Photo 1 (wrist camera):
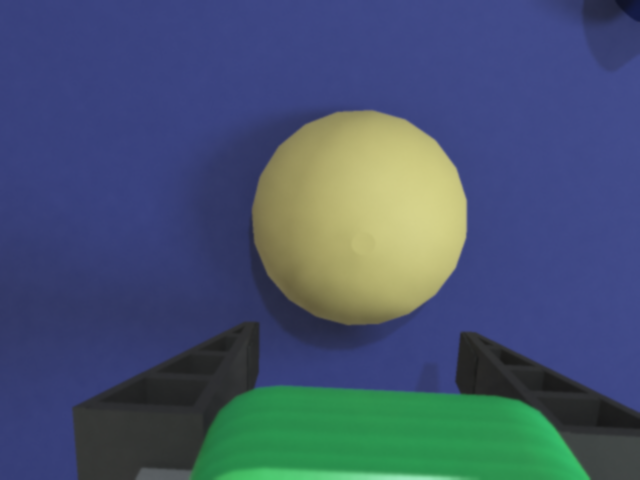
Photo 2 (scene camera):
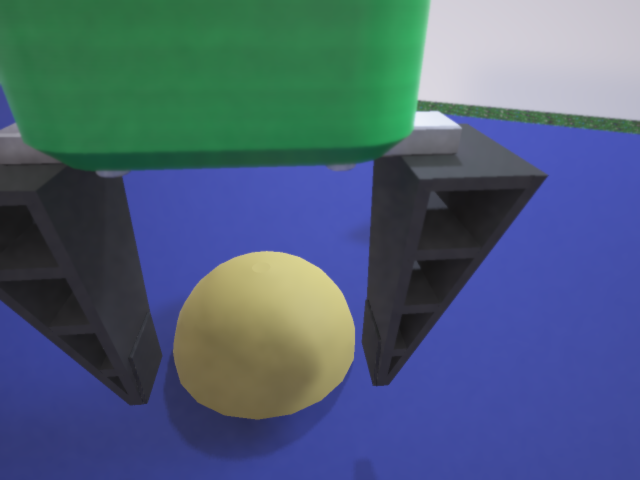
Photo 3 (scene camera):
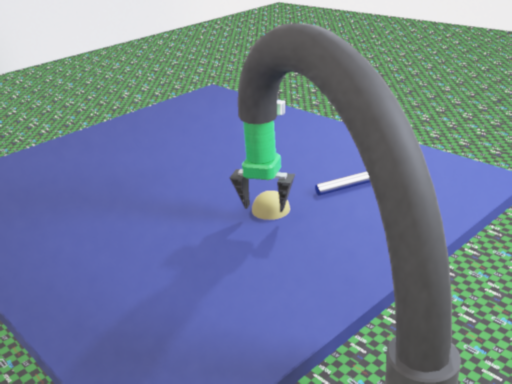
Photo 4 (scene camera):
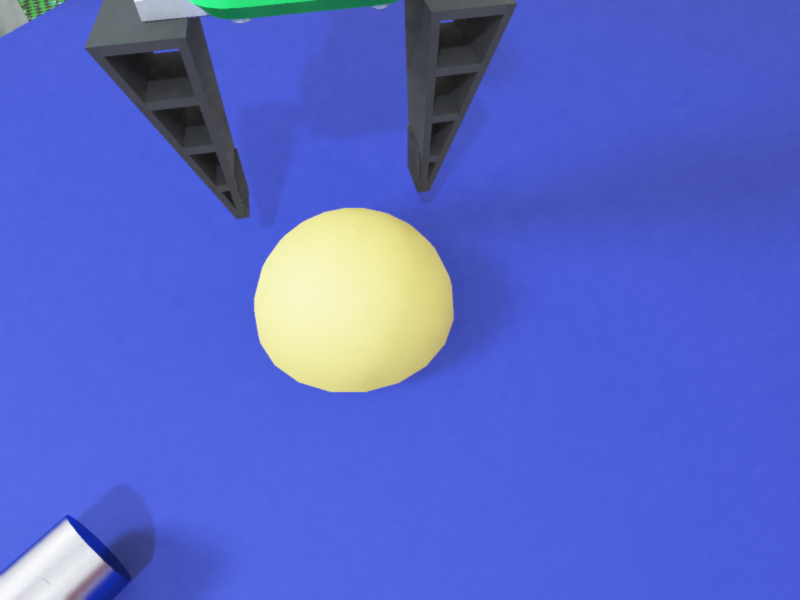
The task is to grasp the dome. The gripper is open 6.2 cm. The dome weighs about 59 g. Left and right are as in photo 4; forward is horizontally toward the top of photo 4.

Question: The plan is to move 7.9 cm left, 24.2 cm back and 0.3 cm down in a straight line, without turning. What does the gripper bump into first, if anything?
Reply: The dome
